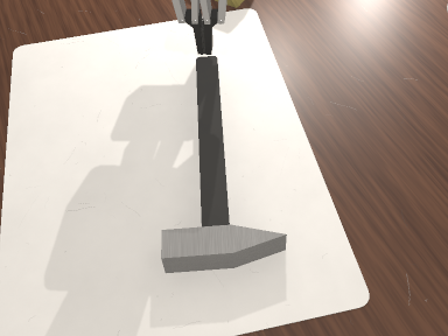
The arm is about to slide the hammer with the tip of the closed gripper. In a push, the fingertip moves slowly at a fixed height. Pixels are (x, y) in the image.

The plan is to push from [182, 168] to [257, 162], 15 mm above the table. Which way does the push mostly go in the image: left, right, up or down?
right

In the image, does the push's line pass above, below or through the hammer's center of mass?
Above it

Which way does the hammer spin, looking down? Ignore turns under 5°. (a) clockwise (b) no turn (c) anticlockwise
a
